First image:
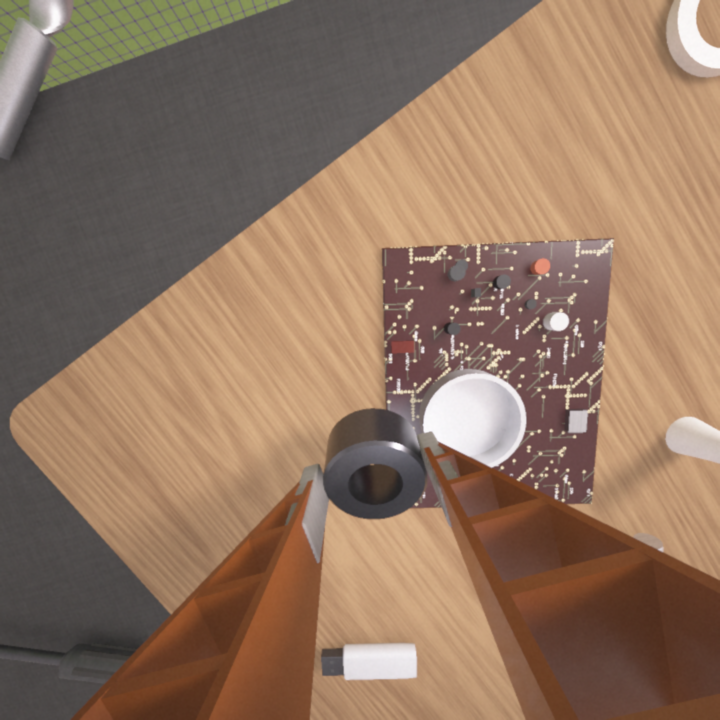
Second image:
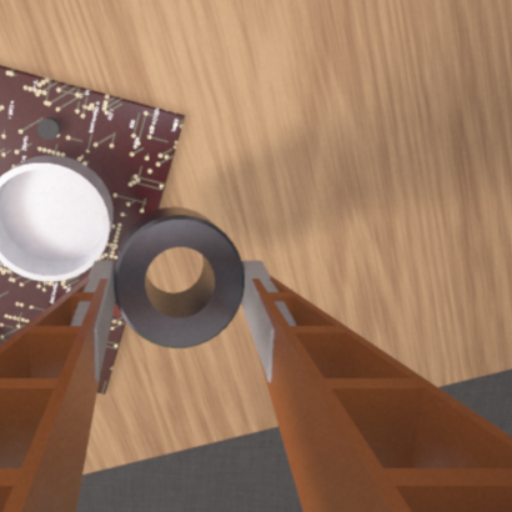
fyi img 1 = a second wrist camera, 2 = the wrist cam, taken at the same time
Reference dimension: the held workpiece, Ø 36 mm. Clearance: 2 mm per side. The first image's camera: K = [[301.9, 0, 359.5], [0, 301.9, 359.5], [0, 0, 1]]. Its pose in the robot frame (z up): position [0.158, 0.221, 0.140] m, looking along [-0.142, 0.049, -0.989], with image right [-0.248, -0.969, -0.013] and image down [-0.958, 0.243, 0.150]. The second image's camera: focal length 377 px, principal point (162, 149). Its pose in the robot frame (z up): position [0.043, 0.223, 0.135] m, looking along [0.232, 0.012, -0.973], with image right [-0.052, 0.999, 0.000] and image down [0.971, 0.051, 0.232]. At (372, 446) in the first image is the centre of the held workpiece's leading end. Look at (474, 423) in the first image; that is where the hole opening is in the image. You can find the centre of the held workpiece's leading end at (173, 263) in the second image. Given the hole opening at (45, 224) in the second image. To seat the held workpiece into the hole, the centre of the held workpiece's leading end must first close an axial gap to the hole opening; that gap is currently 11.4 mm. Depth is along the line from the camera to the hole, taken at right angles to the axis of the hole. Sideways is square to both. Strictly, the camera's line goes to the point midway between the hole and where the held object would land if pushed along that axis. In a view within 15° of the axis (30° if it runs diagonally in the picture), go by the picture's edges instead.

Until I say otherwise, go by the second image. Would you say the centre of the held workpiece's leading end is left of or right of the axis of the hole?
Right
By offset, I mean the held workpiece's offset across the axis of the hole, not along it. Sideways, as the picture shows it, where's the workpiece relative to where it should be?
Too far right
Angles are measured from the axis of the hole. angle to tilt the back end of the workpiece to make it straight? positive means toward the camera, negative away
-16°
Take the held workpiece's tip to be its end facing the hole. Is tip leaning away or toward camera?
away
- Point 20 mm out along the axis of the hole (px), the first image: (494, 443)
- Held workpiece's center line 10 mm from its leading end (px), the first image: (373, 464)
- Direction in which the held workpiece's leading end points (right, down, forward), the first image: [-0.01, -0.41, 0.91]
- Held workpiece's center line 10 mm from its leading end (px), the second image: (176, 272)
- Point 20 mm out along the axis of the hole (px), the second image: (25, 253)
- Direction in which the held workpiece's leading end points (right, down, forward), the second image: [-0.05, 0.03, 1.00]
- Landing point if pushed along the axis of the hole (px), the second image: (172, 245)
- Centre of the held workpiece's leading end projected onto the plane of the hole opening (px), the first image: (371, 434)
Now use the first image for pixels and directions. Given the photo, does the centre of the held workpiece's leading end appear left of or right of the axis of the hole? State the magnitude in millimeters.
Left, 42.0 mm
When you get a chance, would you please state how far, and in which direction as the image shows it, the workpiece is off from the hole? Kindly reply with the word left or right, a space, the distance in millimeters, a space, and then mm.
left 42.0 mm
